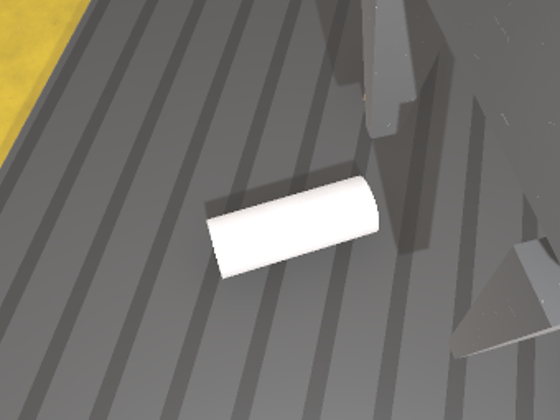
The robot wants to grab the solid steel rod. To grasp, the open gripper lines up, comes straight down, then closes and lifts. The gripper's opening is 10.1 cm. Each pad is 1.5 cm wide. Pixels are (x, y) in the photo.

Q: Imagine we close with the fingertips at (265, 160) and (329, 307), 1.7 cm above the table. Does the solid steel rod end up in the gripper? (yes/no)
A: yes
